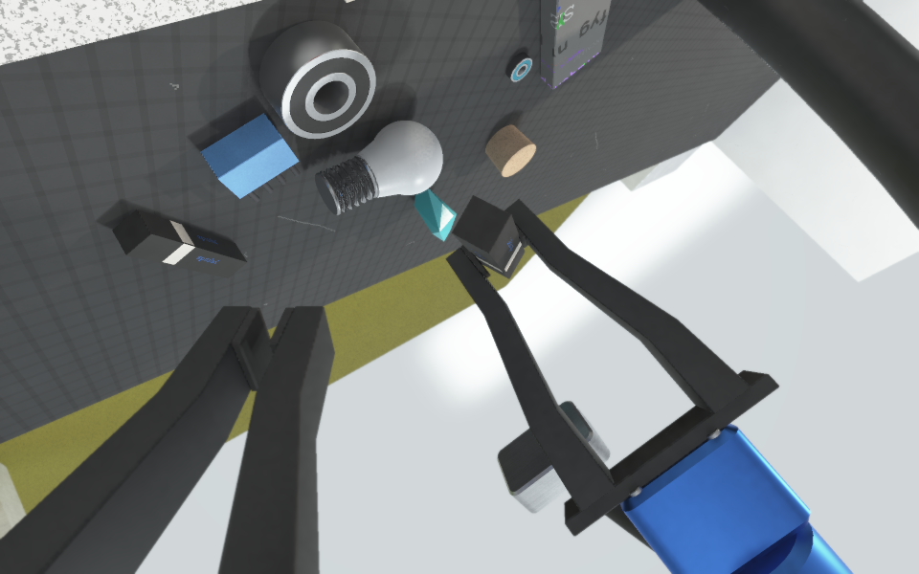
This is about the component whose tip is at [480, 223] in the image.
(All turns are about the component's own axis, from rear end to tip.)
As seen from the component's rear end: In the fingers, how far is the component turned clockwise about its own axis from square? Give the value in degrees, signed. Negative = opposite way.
22
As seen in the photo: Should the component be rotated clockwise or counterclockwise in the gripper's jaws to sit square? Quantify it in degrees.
Clockwise, 22°
